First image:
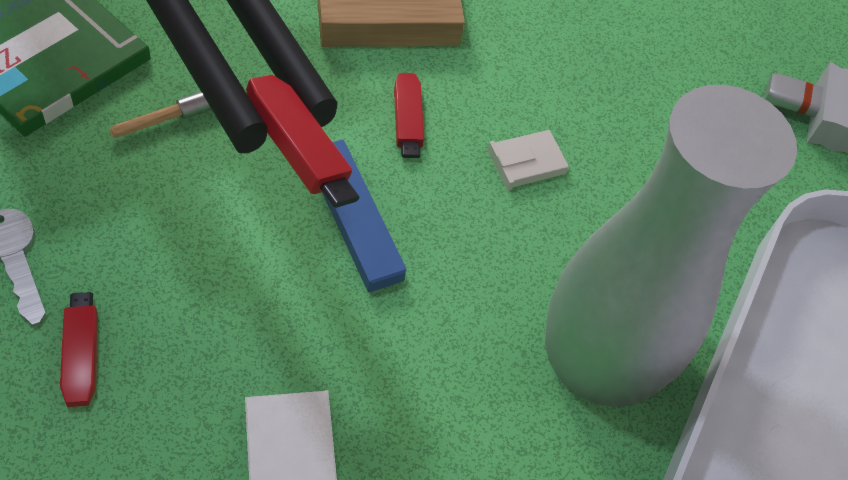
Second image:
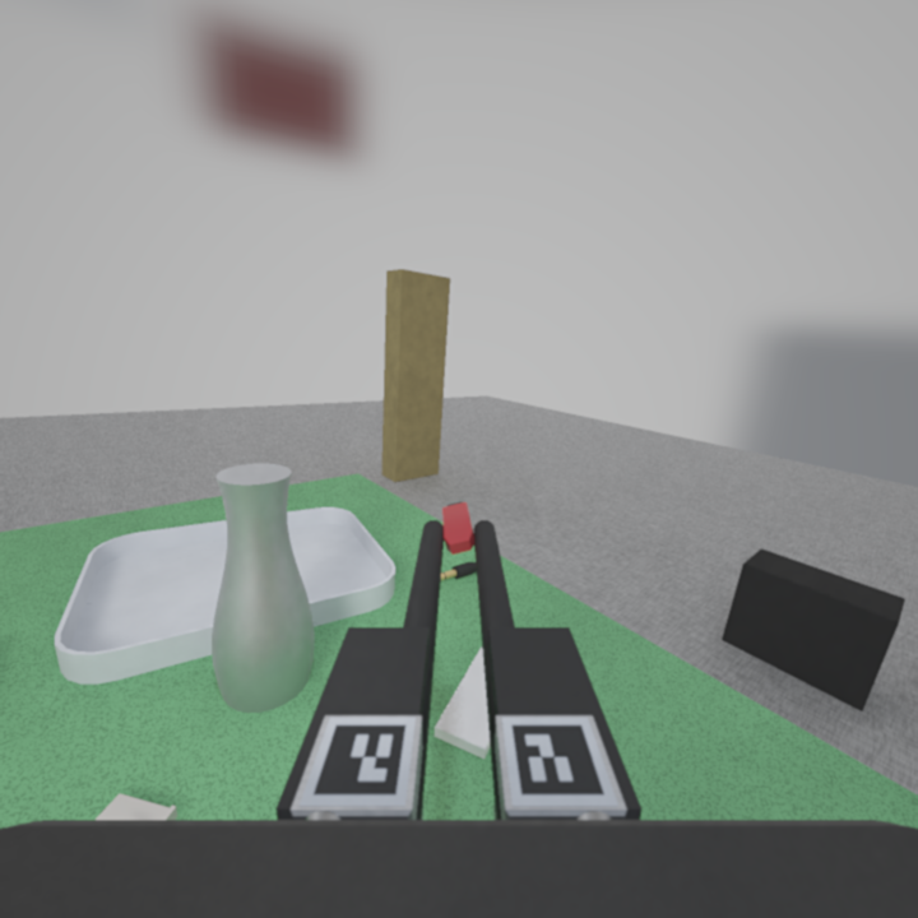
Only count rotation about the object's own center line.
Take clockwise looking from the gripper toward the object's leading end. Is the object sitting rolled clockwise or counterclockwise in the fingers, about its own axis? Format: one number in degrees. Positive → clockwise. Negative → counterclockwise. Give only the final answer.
-14
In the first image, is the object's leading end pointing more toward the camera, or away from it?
toward
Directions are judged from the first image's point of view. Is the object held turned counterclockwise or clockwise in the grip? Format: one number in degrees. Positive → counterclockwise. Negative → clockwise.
-14
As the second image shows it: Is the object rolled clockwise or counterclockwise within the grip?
counterclockwise
